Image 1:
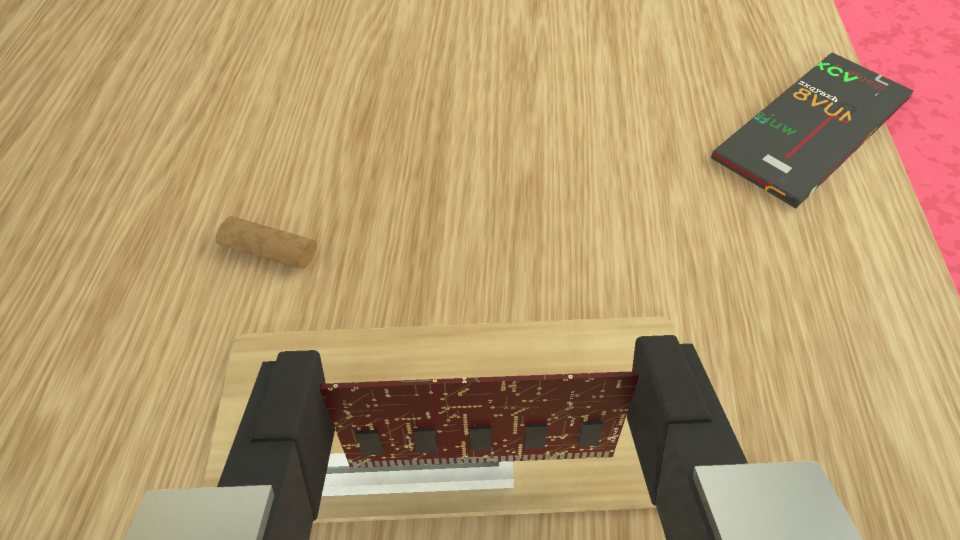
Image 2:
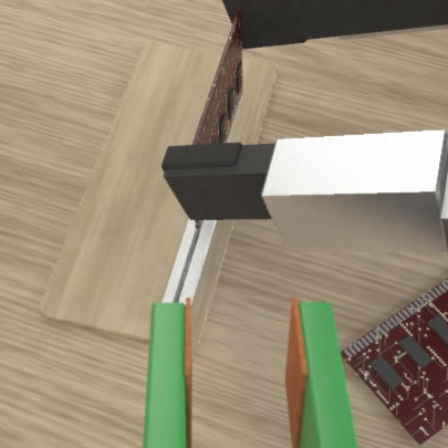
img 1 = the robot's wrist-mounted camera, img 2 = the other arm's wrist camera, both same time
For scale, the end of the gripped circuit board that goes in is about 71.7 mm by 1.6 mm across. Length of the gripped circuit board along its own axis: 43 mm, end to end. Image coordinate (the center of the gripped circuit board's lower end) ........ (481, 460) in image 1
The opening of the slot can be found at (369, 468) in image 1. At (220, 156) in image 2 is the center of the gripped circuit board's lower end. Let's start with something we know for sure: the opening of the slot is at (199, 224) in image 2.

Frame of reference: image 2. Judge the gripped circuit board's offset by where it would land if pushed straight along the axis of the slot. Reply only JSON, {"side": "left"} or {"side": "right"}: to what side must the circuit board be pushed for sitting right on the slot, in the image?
{"side": "left"}

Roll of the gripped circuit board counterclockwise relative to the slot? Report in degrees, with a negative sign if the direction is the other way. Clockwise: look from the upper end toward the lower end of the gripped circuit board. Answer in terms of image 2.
0

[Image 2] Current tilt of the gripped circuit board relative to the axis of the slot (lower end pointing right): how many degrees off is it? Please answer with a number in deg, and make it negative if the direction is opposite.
2

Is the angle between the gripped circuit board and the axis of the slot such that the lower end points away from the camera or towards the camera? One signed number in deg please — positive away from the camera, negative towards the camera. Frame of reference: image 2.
-1

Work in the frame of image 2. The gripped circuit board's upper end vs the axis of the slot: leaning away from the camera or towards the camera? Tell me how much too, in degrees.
1 degree away

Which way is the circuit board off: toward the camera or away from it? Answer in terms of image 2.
Away from the camera, 30.0 mm.

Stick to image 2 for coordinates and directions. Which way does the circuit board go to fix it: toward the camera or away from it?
Toward the camera, 30.0 mm.
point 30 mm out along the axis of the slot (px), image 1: (351, 422)
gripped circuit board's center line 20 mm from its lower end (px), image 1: (480, 426)
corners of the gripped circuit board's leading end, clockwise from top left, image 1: (356, 462), (606, 452), (607, 457), (355, 468)
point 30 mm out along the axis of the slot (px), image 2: (198, 177)
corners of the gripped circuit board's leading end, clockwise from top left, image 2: (238, 93), (242, 94), (200, 226), (196, 225)
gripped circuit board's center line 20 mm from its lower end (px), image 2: (218, 122)
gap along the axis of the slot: 3.9 mm
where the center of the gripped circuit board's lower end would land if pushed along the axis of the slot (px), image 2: (220, 162)
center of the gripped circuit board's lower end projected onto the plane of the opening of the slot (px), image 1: (481, 465)

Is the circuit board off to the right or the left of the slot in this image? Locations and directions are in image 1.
The right

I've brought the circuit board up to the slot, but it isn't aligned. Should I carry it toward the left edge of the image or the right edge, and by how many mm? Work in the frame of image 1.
The left edge, 30.4 mm
